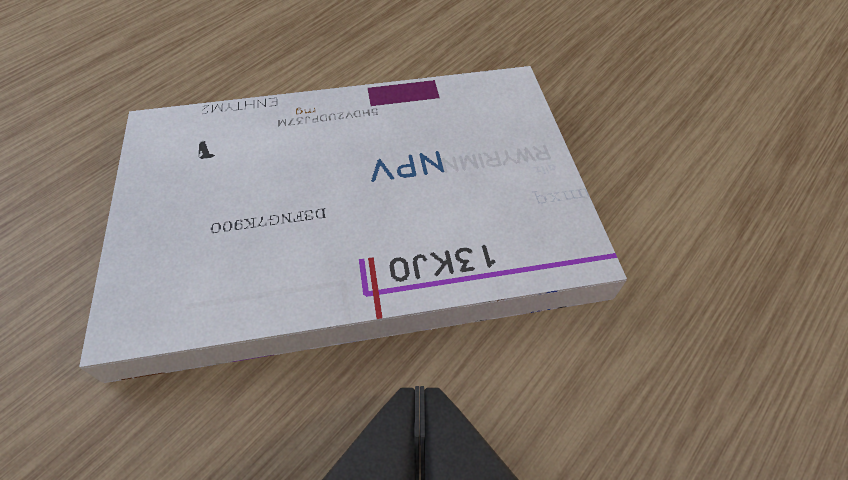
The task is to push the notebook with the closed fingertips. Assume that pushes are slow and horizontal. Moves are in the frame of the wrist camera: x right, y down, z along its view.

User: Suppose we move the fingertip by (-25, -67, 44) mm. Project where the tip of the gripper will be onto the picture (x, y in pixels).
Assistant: (348, 178)

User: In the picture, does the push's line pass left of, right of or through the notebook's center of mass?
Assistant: Through it

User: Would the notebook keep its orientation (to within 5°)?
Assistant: Yes

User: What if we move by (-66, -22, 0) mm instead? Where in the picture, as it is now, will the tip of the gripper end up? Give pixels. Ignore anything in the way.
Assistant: (171, 327)
